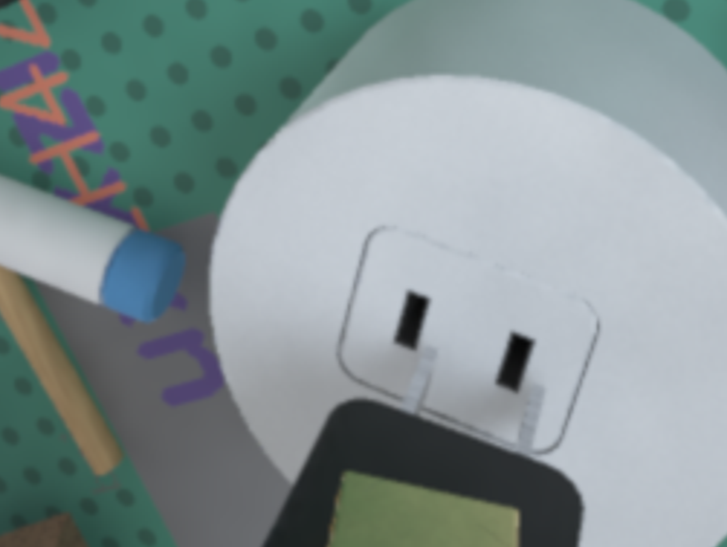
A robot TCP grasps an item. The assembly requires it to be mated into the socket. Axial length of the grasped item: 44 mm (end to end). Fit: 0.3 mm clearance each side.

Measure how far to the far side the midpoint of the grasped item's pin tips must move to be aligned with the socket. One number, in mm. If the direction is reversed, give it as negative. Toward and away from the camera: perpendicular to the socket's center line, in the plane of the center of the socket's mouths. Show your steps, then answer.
Tip at (480, 387), socket at (462, 341)
Gap along the axis ≈ 2.2 mm
Pushed straight in, it lands at (484, 375)
Its miss has a component of 21.6 px to the far side
Scale that way ≈ 7.14 px/mm
Offset = 21.6 / 7.14 = 3.0 mm
So: -3.0
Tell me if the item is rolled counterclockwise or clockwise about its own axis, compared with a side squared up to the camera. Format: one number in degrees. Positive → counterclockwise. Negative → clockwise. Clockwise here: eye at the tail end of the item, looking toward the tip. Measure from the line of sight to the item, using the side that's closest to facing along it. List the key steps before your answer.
Across its tip, its midline runs from (421, 366) to (539, 409)
Square to the camera, that would run from (421, 364) to (539, 411)
So it's rolled about 2° counterclockwise
So: 2
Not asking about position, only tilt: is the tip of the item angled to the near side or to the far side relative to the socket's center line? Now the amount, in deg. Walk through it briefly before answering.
If it were straight, the item would be seen about 40° from end-on
It's seen about 36° from end-on
Its tail end leans 40 - 36 = 4° to the near side, so its tip points to the far side
So: 4 deg to the far side
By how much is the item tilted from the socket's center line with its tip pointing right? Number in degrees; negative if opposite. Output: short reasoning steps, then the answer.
Tip at (480, 387)
10 mm back along its center line: (461, 443)
If it were straight, that would be at (457, 447)
The difference has a component of 2.3 px right
At about 9.6 px/mm, that's 2.3 / 9.6 = 0.2 mm
Its tail end leans asin(0.2 / 10) = 1° that way, so its tip points left
So: -1
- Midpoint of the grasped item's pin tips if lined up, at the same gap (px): (458, 353)
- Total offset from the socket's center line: 4.8 mm
